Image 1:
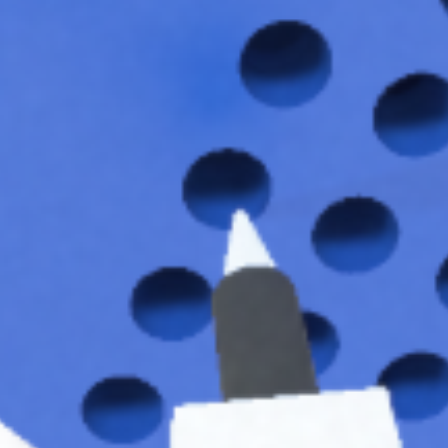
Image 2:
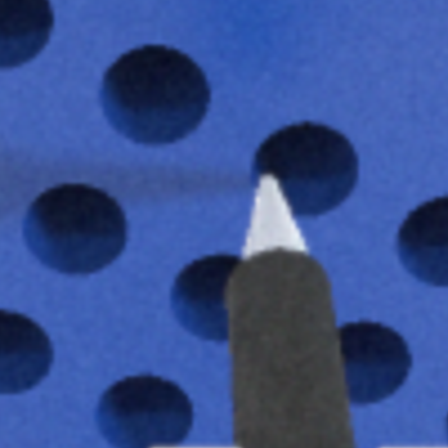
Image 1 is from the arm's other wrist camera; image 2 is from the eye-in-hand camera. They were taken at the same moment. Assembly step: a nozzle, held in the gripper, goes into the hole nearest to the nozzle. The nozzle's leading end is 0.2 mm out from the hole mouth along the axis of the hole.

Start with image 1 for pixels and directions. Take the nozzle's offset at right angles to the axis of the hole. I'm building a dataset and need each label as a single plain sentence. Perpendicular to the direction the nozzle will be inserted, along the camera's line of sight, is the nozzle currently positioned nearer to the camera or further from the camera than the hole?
It is positioned further from the camera.
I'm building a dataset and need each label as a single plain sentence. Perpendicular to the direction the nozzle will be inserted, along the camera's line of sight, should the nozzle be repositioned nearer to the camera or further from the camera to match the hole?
It should be repositioned nearer to the camera.
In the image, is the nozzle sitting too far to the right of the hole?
Yes
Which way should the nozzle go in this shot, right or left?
It should go left.
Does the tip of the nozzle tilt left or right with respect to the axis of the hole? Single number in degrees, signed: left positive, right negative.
0
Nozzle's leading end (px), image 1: (240, 216)
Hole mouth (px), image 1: (227, 189)
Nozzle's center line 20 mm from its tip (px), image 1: (252, 288)
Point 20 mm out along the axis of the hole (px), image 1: (237, 259)
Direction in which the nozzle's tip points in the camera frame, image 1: [-0.04, -0.45, 0.89]
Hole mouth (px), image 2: (305, 170)
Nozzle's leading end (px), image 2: (267, 182)
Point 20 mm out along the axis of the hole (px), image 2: (318, 261)
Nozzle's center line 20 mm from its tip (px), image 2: (276, 274)
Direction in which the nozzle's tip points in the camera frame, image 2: [0.00, -0.48, 0.88]
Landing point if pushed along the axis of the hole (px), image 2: (267, 181)
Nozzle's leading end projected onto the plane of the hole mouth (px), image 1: (240, 216)
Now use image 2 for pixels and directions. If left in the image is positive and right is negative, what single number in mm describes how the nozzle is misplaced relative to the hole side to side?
+4.3 mm
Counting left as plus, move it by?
-4.3 mm
